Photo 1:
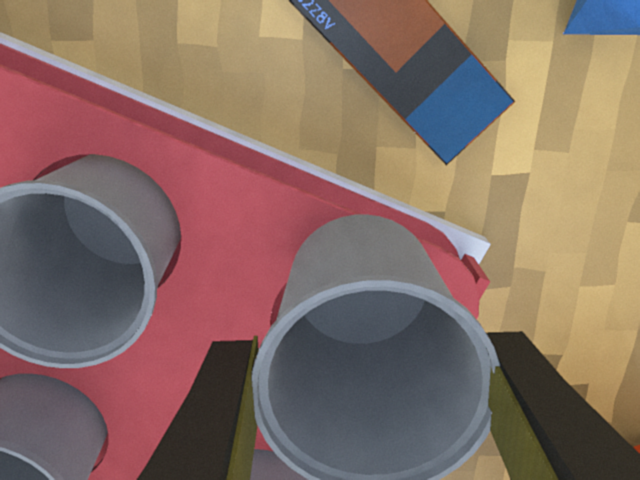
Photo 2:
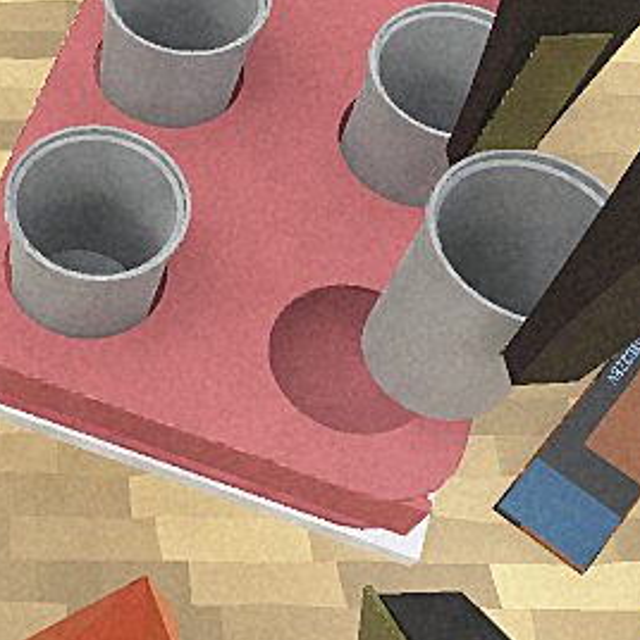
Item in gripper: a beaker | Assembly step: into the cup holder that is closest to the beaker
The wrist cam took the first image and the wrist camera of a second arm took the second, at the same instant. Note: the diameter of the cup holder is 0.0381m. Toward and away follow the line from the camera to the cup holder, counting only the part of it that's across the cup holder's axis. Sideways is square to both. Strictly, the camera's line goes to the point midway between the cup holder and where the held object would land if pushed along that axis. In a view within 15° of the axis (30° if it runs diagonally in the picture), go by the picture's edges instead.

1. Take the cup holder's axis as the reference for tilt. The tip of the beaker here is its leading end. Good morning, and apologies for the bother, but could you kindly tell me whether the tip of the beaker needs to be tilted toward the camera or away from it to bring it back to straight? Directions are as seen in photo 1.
Toward

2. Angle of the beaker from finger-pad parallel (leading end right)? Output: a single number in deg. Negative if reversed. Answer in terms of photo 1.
+1.3

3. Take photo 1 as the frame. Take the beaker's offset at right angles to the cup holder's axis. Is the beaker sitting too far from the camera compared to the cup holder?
No

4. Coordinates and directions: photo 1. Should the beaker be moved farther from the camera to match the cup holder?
Yes

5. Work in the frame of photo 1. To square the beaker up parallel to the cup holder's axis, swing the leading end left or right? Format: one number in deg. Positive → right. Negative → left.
-1.1
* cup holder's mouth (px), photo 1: (344, 325)
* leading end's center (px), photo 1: (361, 282)
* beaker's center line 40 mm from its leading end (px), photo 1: (373, 377)
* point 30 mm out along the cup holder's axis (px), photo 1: (351, 397)
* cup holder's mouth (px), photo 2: (352, 357)
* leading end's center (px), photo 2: (437, 352)
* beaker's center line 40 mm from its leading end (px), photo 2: (522, 249)
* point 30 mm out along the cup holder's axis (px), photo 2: (397, 289)
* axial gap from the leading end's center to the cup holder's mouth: 7.7 mm
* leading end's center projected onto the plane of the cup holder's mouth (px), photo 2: (424, 368)
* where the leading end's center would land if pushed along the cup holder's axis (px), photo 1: (358, 269)

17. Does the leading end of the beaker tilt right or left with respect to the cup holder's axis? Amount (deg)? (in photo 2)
left, 0.8 degrees
